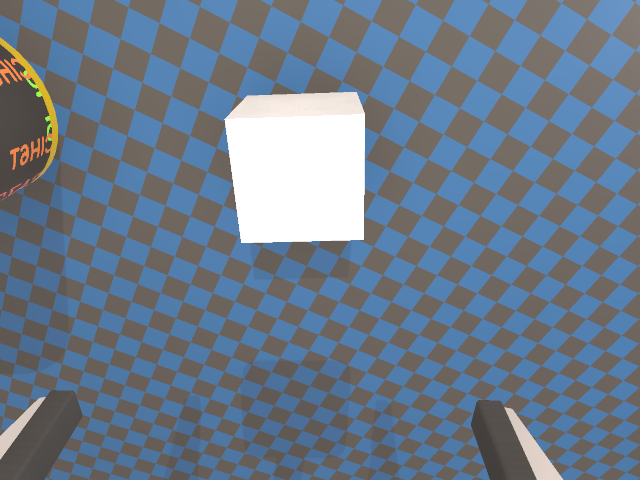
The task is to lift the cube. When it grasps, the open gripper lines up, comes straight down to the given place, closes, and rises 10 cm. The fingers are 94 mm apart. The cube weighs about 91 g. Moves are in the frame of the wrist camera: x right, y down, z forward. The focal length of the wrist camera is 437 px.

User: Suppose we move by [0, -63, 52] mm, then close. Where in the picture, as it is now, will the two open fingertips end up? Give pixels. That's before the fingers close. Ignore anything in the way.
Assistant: [160, 172] and [422, 177]

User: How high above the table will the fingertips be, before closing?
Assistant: 44 mm

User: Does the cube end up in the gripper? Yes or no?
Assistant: Yes

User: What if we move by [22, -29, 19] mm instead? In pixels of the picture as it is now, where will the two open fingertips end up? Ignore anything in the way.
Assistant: [193, 277] and [525, 284]

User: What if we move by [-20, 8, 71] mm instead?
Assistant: [127, 357] and [361, 362]

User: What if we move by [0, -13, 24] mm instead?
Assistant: [124, 329] and [444, 336]

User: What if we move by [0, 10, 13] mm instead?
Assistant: [106, 423] and [456, 431]

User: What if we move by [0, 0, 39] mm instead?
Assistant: [145, 358] and [431, 365]

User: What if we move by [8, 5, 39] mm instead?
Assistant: [171, 372] and [456, 379]

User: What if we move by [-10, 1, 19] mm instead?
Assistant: [82, 383] and [415, 391]
